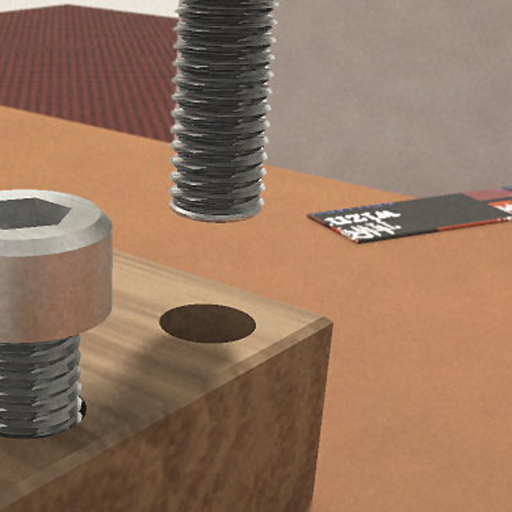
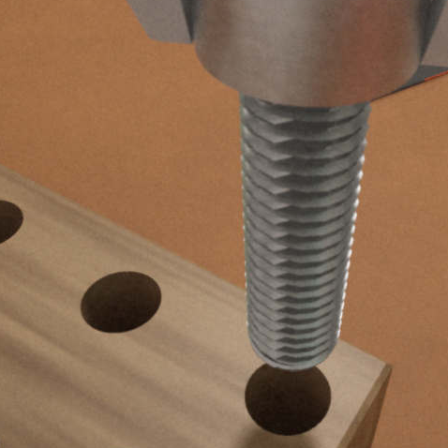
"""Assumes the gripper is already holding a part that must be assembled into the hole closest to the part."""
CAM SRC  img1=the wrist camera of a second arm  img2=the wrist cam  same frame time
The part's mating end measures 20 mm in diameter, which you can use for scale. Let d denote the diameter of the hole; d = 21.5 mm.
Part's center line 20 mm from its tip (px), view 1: [220, 111]
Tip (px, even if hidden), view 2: [293, 333]
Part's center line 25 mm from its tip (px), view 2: [297, 257]
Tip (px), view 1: [215, 209]
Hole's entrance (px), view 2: [288, 394]
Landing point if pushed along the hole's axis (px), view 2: [289, 395]

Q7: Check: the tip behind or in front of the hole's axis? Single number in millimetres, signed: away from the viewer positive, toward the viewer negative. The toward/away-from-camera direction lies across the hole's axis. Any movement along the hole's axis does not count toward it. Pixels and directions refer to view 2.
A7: 0

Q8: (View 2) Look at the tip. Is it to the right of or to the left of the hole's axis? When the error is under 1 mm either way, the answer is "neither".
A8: neither
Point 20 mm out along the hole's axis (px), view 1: [212, 236]
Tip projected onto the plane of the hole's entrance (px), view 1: [209, 323]
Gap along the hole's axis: 26 mm

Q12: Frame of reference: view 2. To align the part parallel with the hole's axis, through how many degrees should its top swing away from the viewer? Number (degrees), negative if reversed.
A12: 0
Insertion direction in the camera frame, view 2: [-0.07, 0.71, 0.70]
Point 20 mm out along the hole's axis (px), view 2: [290, 348]
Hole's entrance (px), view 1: [207, 322]

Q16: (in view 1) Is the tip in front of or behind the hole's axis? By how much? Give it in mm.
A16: 0 mm
